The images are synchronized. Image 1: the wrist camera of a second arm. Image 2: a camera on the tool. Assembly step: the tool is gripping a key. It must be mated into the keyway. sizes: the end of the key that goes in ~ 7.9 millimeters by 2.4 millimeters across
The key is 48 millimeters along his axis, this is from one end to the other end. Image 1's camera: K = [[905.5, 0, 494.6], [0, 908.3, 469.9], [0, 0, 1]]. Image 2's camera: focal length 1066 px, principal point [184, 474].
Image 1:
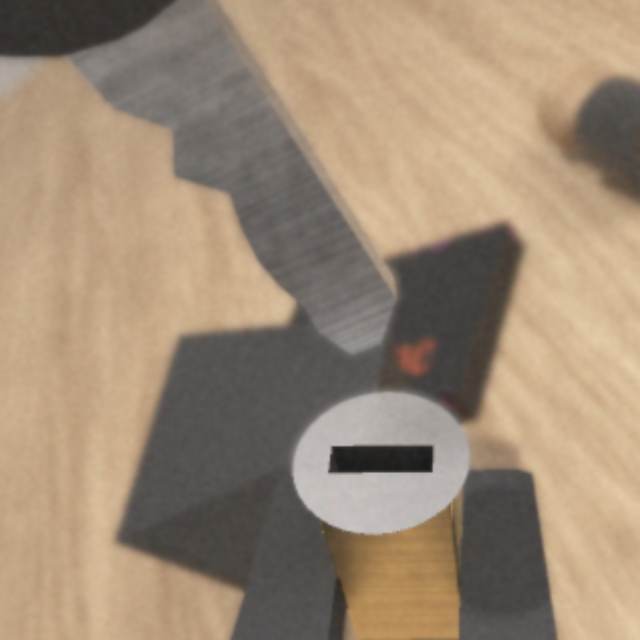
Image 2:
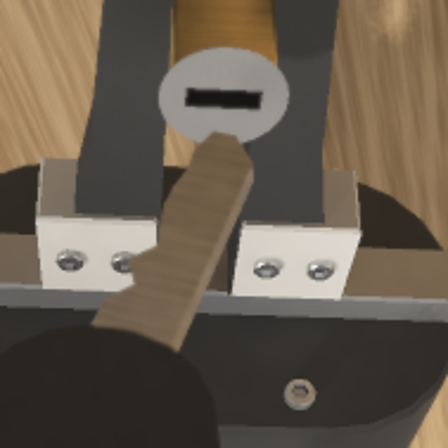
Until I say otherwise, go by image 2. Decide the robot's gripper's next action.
Tilt the key's back end 20° right, pivoting on its tip. Twist it 9° clockwise, as seen from its back end. Move the key 3.8 mm away from the camera. Then guide it straight in.
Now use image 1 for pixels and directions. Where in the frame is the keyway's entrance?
[381, 459]
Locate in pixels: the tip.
[365, 337]
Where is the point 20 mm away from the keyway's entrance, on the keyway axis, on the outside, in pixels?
[342, 260]
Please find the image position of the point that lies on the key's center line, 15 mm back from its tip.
[247, 173]
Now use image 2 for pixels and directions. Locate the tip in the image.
[225, 142]
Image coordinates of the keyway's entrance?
[223, 98]
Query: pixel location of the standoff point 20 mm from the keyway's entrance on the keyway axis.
[226, 250]
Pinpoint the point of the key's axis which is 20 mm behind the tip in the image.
[152, 297]
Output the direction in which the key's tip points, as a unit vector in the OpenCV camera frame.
[0.35, -0.84, 0.41]
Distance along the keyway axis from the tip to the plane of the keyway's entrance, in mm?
9.6 mm
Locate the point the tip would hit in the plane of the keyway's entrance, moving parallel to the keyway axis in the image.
[224, 71]
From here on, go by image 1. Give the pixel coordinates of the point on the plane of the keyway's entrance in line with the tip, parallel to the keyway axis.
[381, 422]
